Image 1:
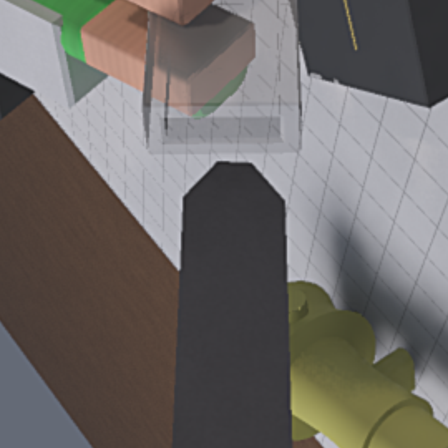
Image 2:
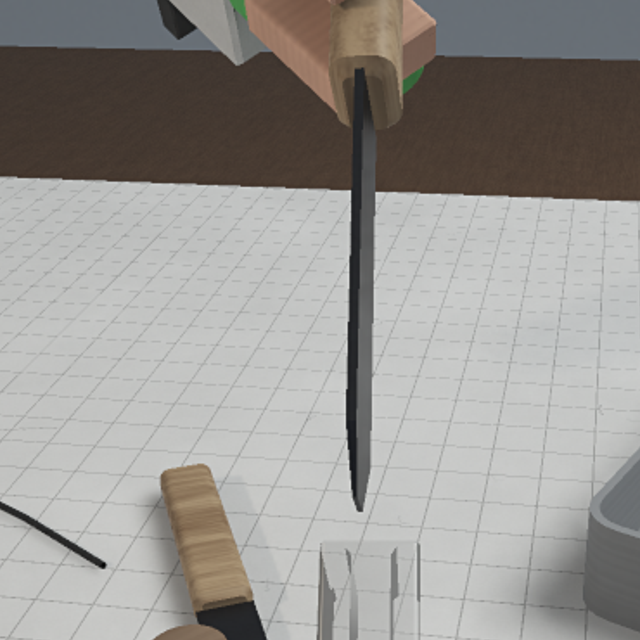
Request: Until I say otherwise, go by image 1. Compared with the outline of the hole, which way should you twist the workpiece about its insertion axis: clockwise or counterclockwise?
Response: Twist it counterclockwise.

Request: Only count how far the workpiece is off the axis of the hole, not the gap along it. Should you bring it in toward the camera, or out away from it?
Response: Out away from it

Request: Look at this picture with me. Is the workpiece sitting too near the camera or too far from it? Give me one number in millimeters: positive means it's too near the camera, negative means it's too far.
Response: +2 mm

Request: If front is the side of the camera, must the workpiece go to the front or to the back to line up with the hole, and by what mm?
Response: To the back, 2 mm.

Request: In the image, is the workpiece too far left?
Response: No
